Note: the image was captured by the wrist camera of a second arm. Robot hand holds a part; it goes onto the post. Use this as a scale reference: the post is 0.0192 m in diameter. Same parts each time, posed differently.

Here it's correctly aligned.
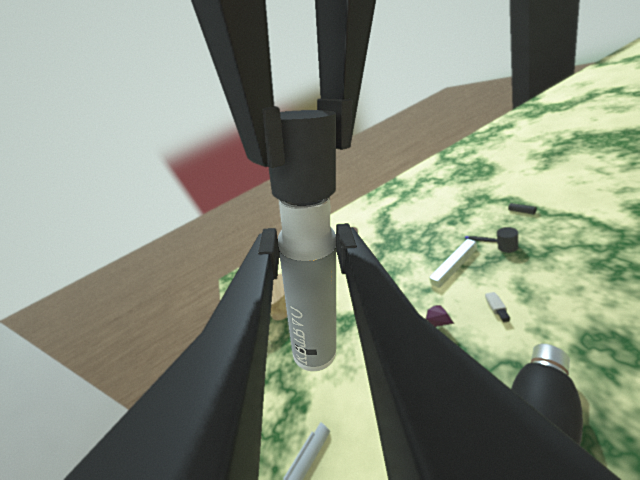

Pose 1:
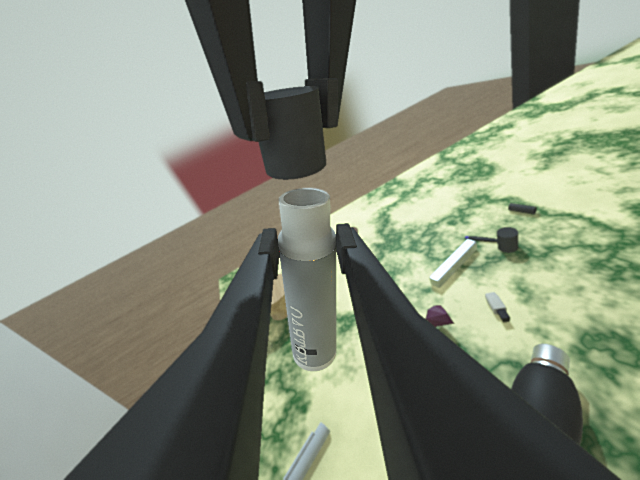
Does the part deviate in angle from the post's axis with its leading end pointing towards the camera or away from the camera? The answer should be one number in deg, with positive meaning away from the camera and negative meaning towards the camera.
4.2
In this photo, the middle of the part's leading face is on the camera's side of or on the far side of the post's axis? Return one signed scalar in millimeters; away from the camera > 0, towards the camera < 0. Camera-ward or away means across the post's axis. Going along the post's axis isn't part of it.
9
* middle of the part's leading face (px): (296, 167)
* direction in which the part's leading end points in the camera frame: [0.12, 0.82, 0.56]

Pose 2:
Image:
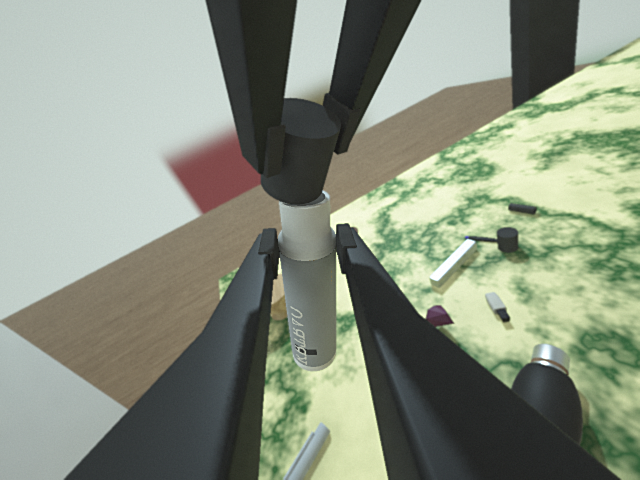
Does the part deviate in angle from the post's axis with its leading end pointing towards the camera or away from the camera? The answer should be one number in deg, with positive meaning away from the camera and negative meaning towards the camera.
20.8
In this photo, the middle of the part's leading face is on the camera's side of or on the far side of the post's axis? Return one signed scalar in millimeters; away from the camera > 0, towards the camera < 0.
3
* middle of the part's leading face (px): (292, 182)
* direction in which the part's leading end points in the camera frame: [-0.20, 0.64, 0.74]
